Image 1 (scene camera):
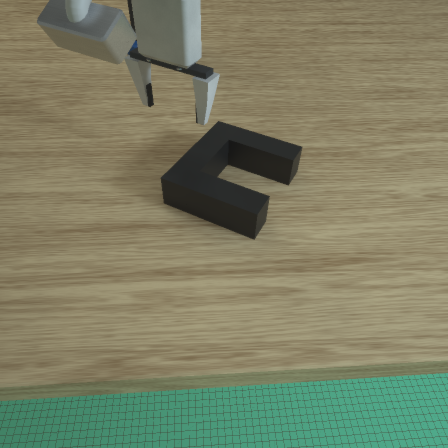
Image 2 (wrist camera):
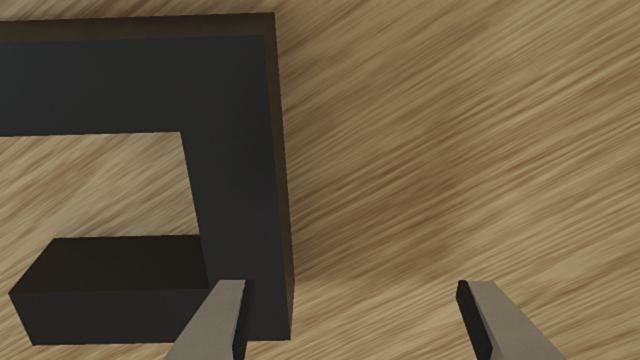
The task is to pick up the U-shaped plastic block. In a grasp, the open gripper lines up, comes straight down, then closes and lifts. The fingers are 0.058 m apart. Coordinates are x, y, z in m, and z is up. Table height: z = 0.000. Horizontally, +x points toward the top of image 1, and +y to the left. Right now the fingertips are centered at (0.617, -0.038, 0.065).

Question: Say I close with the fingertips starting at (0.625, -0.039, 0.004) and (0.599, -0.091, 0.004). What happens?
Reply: It's held firmly, and lifts cleanly.
